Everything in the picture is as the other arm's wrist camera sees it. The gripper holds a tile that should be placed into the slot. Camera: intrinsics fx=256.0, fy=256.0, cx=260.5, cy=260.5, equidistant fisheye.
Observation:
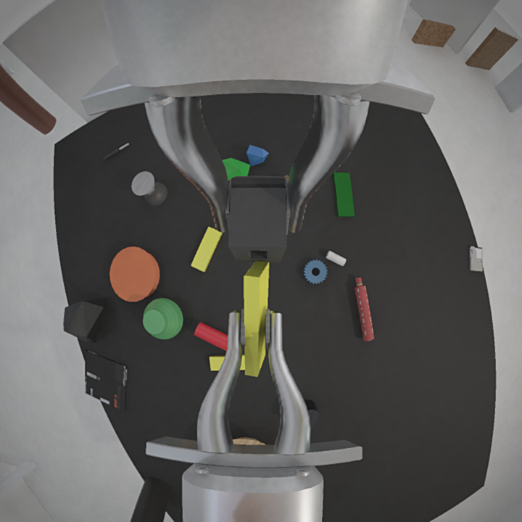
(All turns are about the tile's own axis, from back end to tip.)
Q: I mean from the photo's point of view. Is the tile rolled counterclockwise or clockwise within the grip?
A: Clockwise
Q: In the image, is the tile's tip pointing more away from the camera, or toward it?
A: Toward
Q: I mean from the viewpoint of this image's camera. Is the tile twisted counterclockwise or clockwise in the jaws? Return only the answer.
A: Clockwise
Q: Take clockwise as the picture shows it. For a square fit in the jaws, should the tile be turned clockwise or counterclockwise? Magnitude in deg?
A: 13° counterclockwise
